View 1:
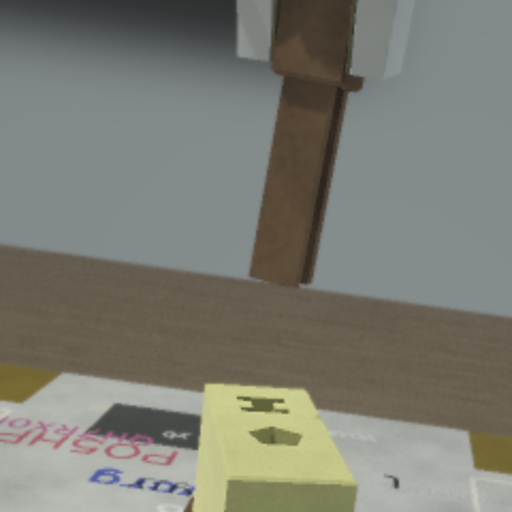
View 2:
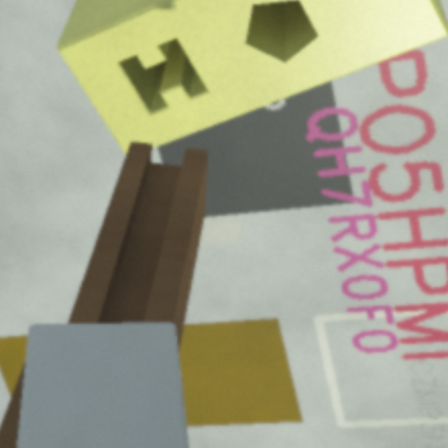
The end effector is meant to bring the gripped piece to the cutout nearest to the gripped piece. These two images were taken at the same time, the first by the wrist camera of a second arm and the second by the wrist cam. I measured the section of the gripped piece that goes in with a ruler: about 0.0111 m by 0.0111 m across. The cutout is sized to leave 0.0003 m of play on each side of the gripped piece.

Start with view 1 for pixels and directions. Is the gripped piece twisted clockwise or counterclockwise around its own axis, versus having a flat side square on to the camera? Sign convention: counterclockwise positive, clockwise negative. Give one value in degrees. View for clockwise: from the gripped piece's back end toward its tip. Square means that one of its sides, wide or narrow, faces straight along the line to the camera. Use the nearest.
-20

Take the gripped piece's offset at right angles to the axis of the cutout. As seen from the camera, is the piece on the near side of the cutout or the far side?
near

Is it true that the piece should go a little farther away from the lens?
Yes

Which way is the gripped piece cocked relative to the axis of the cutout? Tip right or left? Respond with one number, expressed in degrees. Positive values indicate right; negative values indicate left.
-4

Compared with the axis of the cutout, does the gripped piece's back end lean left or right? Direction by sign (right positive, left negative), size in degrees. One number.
4

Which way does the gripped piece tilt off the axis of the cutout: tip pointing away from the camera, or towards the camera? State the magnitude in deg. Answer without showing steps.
1° towards

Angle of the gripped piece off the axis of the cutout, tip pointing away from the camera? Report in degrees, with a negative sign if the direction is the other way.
-1

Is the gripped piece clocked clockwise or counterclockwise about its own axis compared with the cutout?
Clockwise

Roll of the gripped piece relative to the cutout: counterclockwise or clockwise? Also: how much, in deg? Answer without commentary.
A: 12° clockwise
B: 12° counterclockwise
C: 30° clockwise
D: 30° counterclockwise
C
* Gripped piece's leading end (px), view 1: (280, 281)
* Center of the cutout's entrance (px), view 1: (263, 404)
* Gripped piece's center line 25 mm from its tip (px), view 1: (300, 170)
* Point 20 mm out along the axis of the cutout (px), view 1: (272, 322)
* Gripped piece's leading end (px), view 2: (168, 177)
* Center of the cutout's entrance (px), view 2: (162, 77)
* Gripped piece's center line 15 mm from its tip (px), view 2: (151, 242)
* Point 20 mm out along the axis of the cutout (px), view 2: (148, 144)
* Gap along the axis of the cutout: 30.9 mm
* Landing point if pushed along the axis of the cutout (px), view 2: (187, 67)
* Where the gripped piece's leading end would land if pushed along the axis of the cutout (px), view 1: (265, 410)
